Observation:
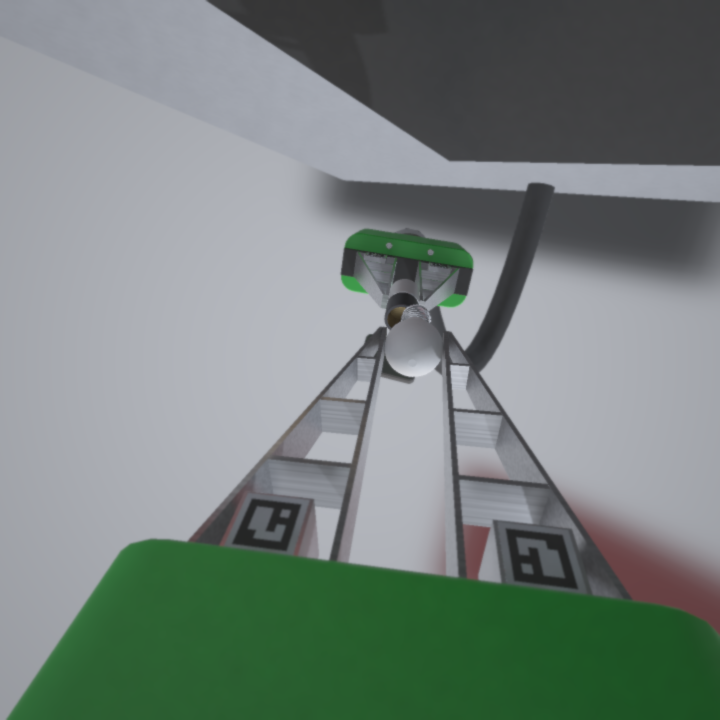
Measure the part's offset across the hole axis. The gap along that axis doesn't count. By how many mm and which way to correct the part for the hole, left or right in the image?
7.3 mm left
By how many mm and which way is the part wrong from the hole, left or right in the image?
7.3 mm right
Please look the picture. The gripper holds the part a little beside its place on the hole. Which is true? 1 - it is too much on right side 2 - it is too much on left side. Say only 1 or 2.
1
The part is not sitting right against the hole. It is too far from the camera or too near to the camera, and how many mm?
Too near to the camera, by 8.2 mm.
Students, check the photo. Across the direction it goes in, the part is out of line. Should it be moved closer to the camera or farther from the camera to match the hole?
Farther
